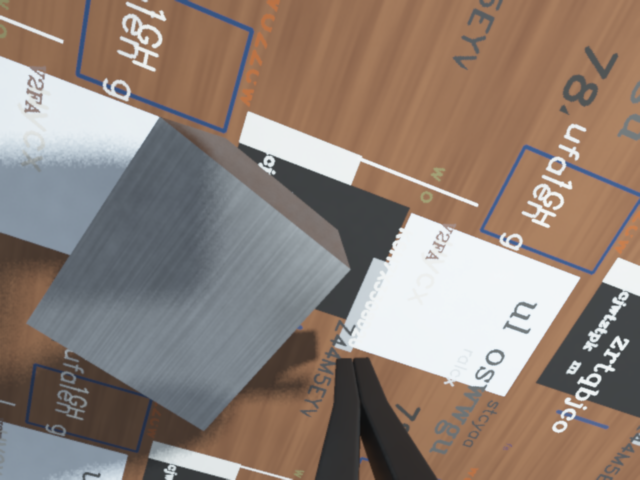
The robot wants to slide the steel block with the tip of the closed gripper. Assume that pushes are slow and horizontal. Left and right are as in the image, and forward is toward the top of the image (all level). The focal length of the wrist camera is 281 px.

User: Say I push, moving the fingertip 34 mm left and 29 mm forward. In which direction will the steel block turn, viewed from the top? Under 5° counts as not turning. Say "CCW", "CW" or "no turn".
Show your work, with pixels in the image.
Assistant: The push goes from [352, 375] to [256, 304].
In the image, it goes mostly left.
The center of mass is at [216, 266]. Projected to the push's height, it's at [211, 271].
The push's line passes through the center of mass.
Pushing left, through the center of mass, slides it with almost no turn.
Answer: no turn

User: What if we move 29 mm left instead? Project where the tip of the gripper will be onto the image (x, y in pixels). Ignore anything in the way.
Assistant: [273, 376]

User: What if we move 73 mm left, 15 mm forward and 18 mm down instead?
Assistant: [174, 314]

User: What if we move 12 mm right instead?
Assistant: [385, 375]
